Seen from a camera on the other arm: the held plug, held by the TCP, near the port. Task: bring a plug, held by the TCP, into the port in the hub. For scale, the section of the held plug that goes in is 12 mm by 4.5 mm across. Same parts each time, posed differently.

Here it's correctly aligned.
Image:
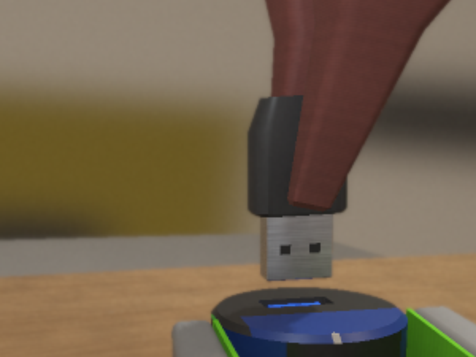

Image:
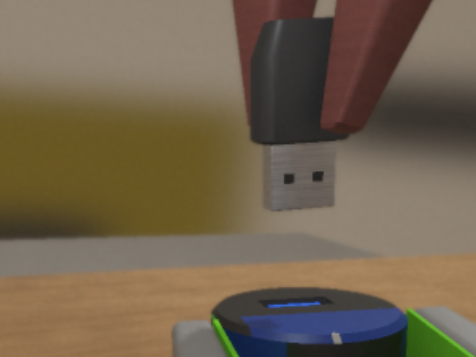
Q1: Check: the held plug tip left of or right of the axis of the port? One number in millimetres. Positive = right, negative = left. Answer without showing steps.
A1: 0

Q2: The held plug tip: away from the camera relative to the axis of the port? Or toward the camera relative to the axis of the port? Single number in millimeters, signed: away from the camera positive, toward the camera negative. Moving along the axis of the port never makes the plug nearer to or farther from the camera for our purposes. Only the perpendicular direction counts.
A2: 2

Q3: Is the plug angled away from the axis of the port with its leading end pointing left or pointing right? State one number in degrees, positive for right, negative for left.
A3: -1

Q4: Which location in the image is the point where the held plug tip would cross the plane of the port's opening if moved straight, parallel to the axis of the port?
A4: (297, 299)

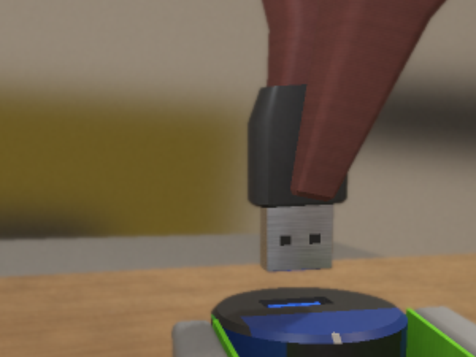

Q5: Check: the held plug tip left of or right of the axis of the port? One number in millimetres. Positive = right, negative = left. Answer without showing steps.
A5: 0

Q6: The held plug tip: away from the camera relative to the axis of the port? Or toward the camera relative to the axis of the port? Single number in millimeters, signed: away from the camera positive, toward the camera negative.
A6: 0

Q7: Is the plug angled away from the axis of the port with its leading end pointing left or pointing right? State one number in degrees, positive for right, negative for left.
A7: 0

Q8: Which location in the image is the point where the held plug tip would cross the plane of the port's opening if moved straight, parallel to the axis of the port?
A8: (295, 302)

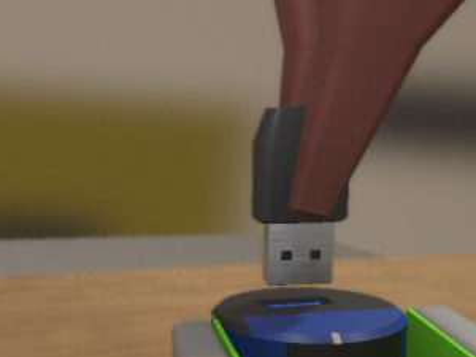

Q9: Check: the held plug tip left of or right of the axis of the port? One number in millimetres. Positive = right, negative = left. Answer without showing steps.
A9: 0

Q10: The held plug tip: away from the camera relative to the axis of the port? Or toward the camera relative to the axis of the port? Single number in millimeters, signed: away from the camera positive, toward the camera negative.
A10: 4

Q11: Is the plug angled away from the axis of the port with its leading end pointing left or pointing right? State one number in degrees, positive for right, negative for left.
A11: -1

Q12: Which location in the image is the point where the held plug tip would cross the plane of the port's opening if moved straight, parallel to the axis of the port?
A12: (296, 296)

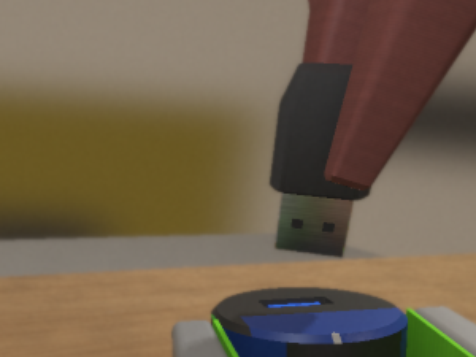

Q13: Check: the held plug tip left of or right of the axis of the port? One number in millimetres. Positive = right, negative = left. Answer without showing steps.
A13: 2

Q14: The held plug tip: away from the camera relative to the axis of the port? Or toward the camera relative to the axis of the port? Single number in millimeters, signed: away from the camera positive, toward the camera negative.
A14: 1

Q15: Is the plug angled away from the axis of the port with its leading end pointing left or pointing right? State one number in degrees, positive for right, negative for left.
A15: -7

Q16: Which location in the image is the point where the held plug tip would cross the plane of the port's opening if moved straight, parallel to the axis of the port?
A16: (308, 300)

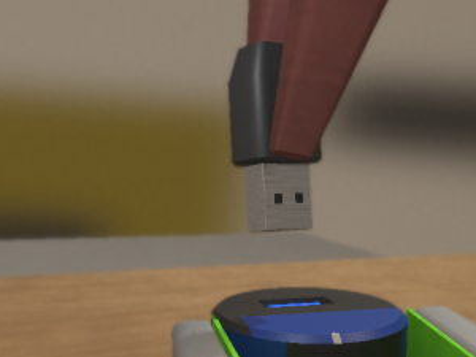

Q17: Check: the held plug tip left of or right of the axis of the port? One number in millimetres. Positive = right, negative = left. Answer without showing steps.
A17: -3

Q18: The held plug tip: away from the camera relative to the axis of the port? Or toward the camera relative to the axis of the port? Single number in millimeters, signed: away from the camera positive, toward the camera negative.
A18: -2

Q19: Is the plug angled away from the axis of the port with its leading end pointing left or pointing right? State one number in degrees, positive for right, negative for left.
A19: 3

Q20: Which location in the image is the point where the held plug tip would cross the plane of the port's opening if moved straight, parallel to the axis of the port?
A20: (280, 304)

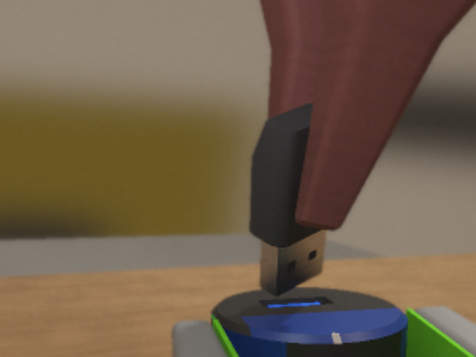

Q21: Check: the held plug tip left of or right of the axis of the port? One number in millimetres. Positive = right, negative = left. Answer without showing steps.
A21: -1

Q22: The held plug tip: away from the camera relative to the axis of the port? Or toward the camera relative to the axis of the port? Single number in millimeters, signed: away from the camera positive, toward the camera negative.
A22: 2

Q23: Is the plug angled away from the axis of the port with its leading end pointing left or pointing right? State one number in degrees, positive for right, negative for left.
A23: -3

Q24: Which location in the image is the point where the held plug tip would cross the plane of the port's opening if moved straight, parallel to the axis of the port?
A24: (290, 298)

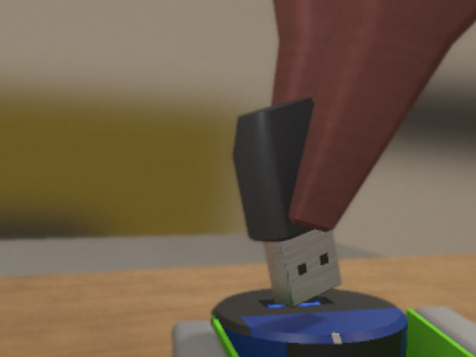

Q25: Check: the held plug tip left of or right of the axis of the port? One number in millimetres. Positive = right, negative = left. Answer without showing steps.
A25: 2

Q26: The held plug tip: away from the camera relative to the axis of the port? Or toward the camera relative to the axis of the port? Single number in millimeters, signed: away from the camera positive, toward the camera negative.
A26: -8

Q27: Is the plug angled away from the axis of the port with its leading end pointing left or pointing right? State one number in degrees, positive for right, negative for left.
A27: 10

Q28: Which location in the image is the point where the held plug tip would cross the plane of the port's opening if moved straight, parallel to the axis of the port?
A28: (308, 314)
